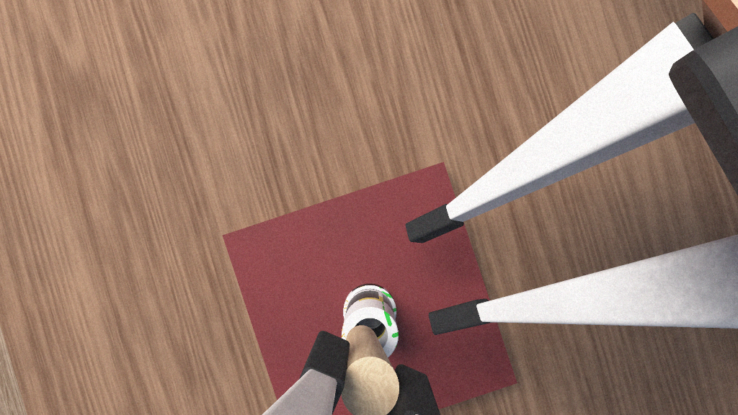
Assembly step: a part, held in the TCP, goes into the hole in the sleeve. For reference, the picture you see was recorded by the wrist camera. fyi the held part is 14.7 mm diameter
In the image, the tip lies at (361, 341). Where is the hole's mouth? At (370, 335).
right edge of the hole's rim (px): (387, 336)
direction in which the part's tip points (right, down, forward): [-0.05, 0.22, 0.97]
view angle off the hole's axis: 20°
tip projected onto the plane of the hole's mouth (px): (361, 335)
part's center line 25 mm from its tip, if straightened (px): (360, 365)
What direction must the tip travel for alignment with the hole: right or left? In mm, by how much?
4 mm right
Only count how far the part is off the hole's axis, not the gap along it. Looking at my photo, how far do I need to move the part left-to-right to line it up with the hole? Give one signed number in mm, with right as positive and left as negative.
+4 mm
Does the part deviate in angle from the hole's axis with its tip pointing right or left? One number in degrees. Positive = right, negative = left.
-2
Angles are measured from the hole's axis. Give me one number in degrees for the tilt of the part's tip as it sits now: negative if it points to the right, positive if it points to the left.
+2°
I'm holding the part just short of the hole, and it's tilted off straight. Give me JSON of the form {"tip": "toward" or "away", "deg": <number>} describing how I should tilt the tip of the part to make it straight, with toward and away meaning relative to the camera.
{"tip": "toward", "deg": 13}
